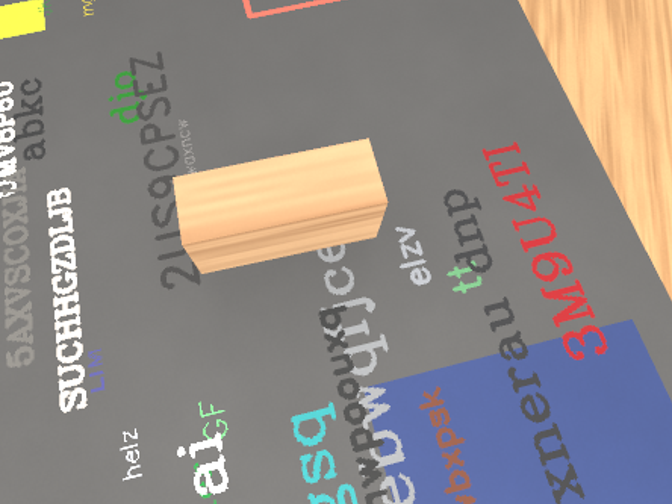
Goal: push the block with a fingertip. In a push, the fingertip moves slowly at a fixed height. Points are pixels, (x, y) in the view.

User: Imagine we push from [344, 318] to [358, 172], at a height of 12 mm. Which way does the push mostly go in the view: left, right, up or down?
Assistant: up

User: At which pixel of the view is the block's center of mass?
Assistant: [281, 209]

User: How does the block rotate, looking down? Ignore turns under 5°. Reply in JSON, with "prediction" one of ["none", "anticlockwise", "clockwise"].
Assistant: {"prediction": "anticlockwise"}
